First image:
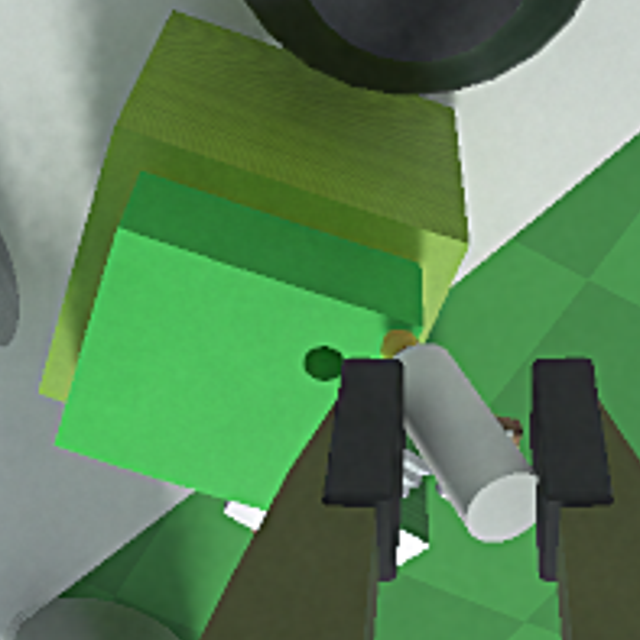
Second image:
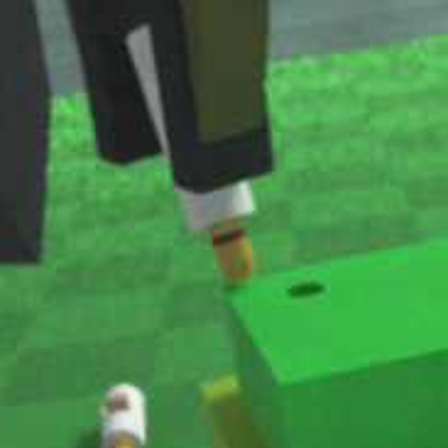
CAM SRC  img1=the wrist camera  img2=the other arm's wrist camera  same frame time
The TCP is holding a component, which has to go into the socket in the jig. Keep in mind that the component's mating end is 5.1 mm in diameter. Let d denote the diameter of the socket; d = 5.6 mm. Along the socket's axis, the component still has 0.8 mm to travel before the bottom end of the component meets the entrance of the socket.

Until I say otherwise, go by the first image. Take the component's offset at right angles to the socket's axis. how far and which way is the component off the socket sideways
9 mm right
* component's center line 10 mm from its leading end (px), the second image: (219, 211)
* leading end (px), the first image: (394, 340)
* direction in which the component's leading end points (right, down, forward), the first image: [-0.39, -0.36, 0.85]
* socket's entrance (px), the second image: (304, 290)
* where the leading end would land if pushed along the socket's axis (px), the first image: (394, 336)
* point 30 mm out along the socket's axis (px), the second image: (272, 59)
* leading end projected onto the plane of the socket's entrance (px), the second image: (243, 286)
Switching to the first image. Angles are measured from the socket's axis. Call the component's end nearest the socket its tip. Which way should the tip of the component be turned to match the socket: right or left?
Right
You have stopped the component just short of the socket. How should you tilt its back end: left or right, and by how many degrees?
Left, 20°
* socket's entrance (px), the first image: (324, 363)
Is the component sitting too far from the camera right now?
No
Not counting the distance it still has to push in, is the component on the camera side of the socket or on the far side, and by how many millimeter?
On the camera side, 5 mm.
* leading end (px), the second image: (242, 281)
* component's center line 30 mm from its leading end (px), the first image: (488, 480)
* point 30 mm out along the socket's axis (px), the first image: (313, 515)
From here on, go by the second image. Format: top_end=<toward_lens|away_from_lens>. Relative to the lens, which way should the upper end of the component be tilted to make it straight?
top_end=toward_lens
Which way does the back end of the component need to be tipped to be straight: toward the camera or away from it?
The back end needs to be tipped toward the camera.
